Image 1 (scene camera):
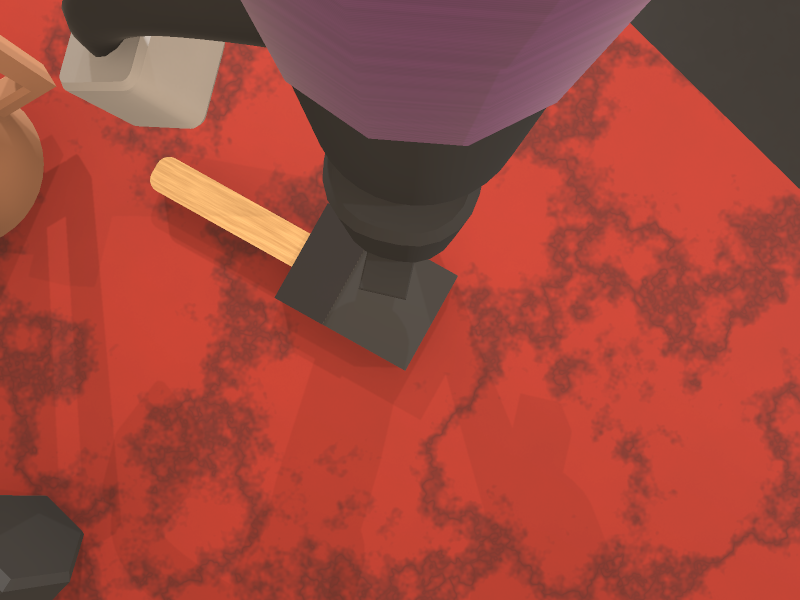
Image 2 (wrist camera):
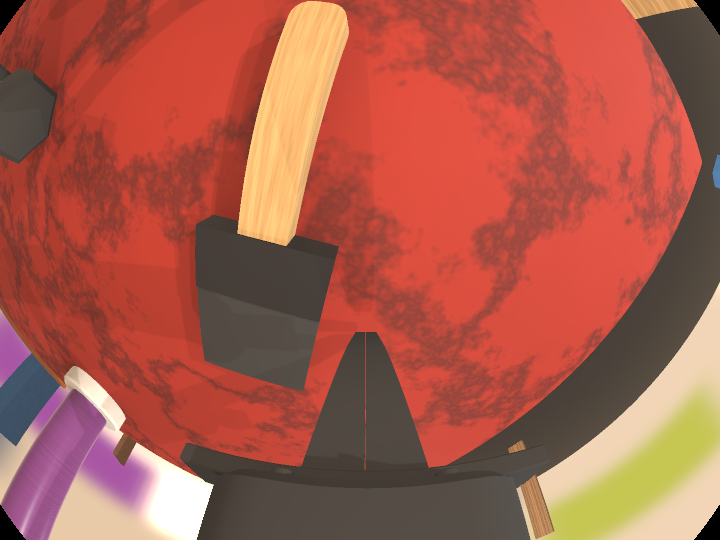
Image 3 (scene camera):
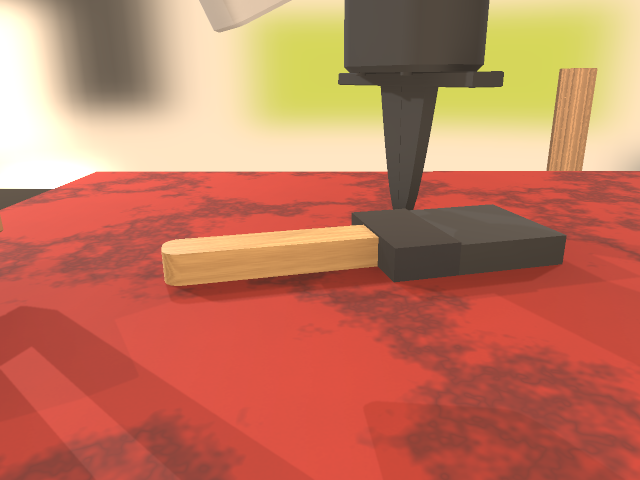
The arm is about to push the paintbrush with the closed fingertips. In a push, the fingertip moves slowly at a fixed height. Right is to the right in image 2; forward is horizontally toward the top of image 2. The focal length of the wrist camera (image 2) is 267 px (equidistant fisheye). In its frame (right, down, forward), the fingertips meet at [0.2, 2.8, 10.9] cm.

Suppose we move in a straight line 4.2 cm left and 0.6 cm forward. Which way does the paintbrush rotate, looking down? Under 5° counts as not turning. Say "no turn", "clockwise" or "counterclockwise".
clockwise
